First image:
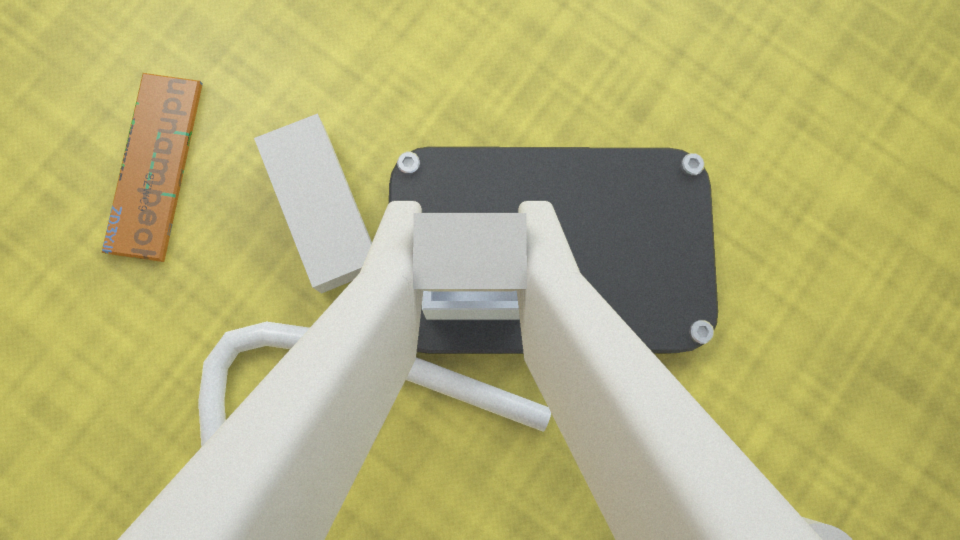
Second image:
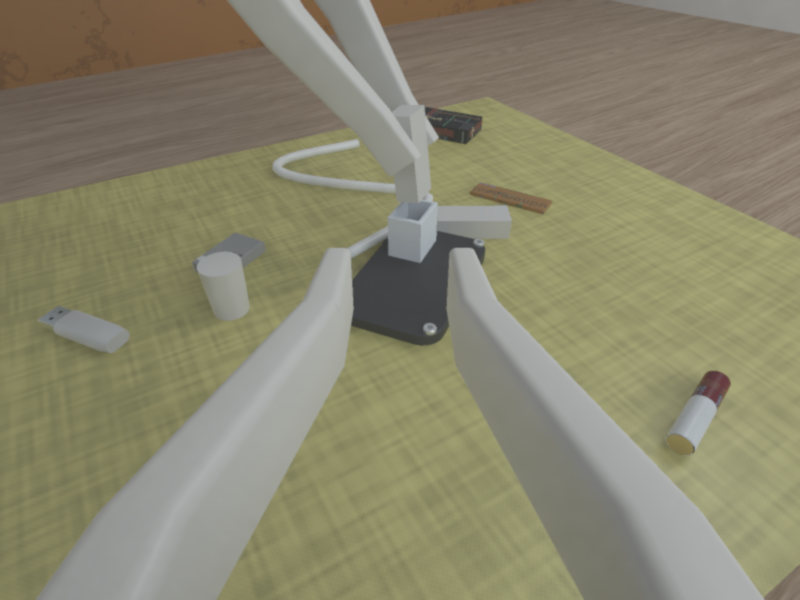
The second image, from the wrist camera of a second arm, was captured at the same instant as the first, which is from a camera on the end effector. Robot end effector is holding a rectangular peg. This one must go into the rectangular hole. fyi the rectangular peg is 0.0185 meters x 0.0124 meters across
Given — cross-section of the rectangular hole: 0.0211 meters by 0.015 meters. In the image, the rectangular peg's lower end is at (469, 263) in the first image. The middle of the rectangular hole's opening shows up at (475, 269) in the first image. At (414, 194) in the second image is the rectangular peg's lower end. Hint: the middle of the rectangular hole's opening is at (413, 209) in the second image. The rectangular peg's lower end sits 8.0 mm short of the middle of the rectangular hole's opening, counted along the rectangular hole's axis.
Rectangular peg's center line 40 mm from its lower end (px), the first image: (469, 252)
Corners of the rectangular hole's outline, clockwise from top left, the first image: (431, 238), (519, 238), (520, 300), (431, 300)
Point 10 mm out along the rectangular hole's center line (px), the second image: (413, 192)
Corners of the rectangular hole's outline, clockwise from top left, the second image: (407, 198), (432, 203), (418, 221), (392, 215)
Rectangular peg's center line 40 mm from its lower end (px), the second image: (406, 120)
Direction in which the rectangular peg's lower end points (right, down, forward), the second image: [0.11, 0.81, 0.58]
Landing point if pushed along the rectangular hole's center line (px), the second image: (414, 208)
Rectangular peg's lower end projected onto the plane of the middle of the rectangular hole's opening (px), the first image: (469, 269)
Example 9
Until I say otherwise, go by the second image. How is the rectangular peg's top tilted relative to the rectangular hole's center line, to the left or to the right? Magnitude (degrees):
Left, 6.1 degrees
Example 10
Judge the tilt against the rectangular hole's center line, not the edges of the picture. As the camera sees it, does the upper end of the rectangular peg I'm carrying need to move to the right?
Yes
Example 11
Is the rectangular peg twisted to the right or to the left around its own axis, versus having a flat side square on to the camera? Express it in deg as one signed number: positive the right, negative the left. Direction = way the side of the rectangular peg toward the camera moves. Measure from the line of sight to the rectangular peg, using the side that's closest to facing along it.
-24.9
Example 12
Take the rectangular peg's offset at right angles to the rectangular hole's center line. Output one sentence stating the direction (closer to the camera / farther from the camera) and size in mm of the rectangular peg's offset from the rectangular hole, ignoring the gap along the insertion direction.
The rectangular peg is 1.4 mm farther from the camera.
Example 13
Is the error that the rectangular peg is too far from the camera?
Yes
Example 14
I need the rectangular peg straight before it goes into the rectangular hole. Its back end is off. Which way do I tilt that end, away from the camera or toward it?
Toward the camera.
